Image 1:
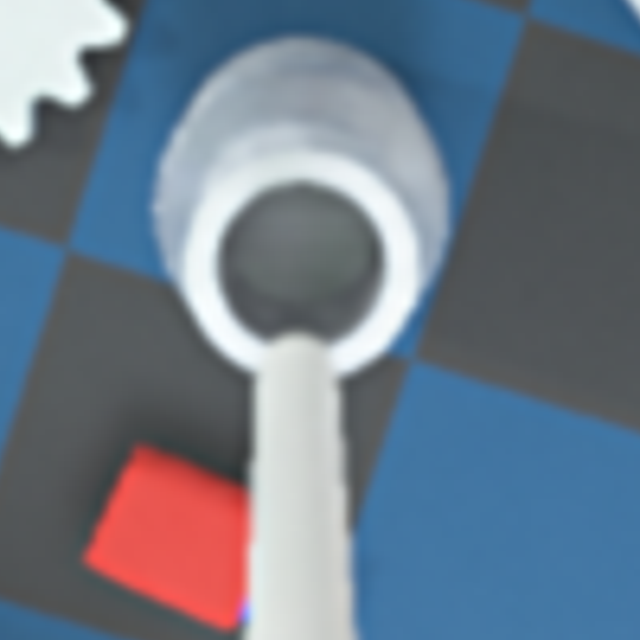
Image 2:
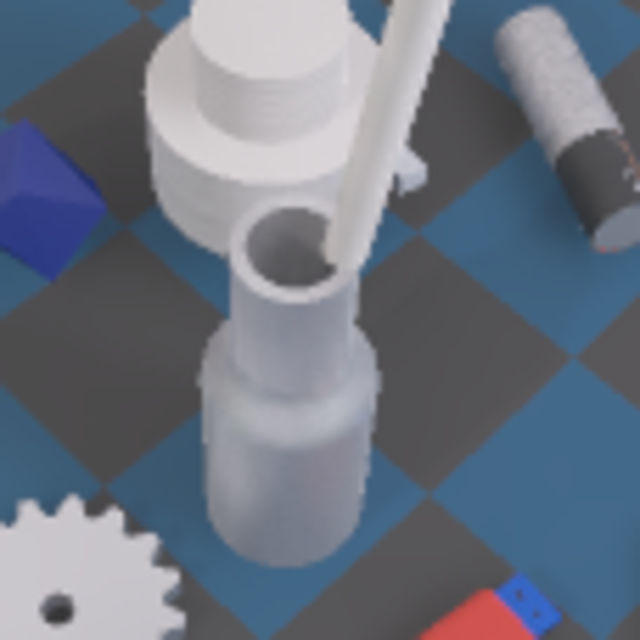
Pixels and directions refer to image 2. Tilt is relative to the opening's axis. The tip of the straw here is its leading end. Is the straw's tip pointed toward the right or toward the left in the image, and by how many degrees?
Toward the left, 7°
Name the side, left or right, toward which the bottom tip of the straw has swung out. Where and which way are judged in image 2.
left
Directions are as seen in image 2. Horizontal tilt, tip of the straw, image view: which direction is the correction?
Right
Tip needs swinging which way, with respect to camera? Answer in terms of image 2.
Toward the camera.
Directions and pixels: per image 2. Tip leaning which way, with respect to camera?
Away from the camera.
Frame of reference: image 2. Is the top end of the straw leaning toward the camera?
Yes
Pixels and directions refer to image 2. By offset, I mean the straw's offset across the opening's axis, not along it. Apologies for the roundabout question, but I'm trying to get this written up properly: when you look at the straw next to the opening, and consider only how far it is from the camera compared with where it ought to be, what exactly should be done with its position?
Move it farther from the camera
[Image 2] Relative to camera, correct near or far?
Far
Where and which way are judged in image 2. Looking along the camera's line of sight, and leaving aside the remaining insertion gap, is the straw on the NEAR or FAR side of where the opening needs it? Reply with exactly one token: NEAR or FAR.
NEAR
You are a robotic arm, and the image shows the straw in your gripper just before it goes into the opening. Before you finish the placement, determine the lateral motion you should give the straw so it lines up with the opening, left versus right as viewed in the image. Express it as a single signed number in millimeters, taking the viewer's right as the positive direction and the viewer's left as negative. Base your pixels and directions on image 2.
-8.8 mm
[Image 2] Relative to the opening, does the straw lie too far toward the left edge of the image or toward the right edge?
It lies too far toward the right edge.
